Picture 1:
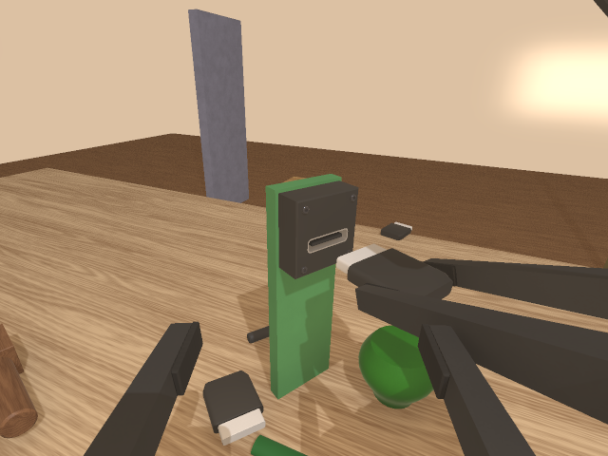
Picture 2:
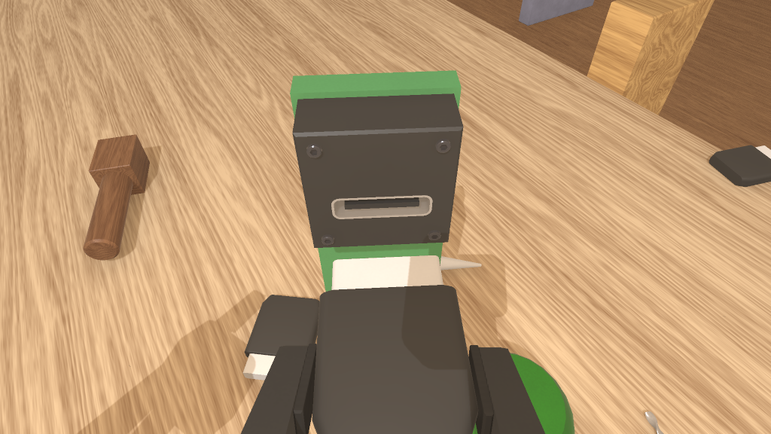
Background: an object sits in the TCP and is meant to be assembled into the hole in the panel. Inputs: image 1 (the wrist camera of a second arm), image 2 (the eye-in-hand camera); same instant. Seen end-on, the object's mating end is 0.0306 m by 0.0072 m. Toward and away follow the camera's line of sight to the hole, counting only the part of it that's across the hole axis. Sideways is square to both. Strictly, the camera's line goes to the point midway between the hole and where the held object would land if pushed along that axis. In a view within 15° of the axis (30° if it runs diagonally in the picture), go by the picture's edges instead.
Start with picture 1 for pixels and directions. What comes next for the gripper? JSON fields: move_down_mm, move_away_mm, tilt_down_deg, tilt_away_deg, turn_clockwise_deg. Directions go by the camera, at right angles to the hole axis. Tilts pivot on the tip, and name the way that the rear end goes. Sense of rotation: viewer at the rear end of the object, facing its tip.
{"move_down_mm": 0.0, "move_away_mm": -0.2, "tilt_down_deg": 0, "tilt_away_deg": 0, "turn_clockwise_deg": 0}
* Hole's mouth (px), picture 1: (328, 240)
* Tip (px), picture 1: (356, 255)
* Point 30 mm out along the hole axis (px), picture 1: (364, 259)
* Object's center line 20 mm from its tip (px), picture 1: (383, 270)
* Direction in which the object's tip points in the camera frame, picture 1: [-0.61, -0.33, 0.72]
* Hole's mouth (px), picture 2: (382, 207)
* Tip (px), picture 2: (386, 264)
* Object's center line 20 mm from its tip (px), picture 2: (389, 325)
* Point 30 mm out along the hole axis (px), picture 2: (386, 282)
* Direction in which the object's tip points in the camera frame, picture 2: [-0.05, -0.72, 0.70]
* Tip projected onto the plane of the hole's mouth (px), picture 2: (382, 207)
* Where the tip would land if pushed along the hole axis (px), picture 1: (328, 240)
